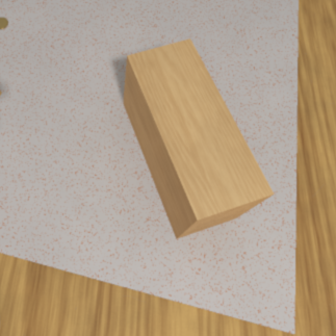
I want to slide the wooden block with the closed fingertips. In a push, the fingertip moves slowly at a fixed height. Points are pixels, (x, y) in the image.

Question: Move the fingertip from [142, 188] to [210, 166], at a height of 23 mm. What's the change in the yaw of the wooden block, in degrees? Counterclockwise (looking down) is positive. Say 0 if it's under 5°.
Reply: 33
